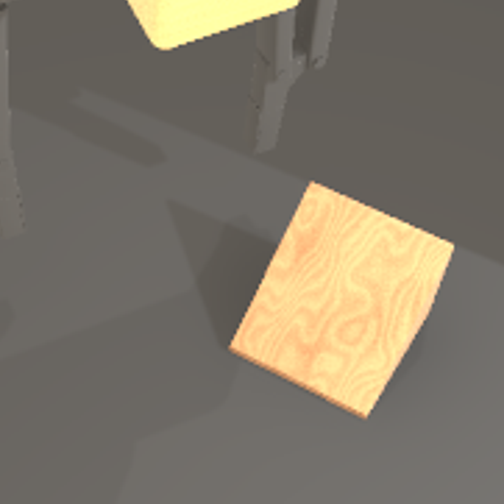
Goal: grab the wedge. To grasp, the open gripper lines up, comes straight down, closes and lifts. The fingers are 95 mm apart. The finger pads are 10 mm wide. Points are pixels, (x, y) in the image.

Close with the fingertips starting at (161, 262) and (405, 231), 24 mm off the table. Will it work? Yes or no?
No
